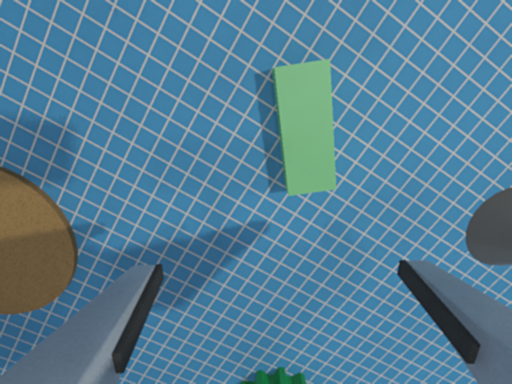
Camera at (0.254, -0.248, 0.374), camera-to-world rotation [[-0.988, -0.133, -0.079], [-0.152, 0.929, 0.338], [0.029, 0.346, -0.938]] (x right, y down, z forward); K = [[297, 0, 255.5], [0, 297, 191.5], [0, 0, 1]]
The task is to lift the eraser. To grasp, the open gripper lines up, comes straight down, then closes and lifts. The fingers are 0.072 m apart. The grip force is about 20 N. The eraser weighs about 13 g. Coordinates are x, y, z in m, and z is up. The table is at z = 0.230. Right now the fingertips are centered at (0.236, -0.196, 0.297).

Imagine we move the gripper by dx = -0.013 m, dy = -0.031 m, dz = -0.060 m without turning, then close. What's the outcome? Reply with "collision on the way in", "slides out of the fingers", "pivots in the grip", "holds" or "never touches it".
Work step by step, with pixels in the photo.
Open fingertips: (229, 140) and (383, 139)
Their height above the table: 0.007 m
Way in: clear.
The fingers overlap it by 0.006 m from their tips.
Width at the pads: 0.023 m
Once gripped, the pads press on it about 5° from head-on.
Weight: about 13 g
Center of mass: (305, 130), 0.004 m horizontally from the middle of where it's gripped
The pads can hold that.
Answer: holds
